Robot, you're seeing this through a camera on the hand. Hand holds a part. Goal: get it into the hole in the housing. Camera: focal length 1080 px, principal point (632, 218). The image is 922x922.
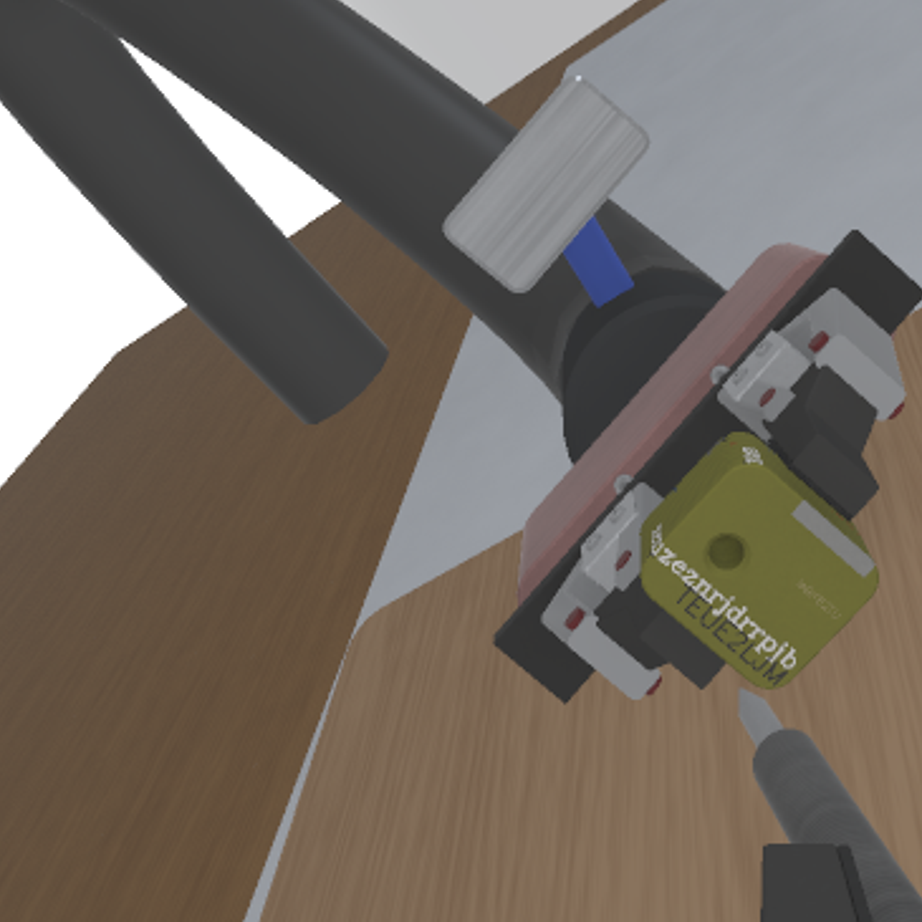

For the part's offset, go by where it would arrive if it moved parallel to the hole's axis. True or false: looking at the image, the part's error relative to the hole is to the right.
False
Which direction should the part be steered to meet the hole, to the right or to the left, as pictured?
It should be steered to the right.
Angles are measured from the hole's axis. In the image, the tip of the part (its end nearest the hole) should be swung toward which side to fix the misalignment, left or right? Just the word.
right
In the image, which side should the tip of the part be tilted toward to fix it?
Right
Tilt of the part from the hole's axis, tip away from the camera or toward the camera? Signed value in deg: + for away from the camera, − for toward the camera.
3
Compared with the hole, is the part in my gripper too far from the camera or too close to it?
It's too far from the camera.
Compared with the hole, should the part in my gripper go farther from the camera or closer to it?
It should go closer to the camera.
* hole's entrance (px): (727, 555)
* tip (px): (740, 690)
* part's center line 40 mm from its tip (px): (847, 863)
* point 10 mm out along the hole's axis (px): (732, 582)
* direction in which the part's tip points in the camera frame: [-0.18, -0.02, 0.98]
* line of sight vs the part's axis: 29°
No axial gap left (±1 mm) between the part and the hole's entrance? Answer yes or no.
no
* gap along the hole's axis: 29.0 mm
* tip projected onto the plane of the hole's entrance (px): (723, 595)
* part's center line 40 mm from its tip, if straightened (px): (780, 900)
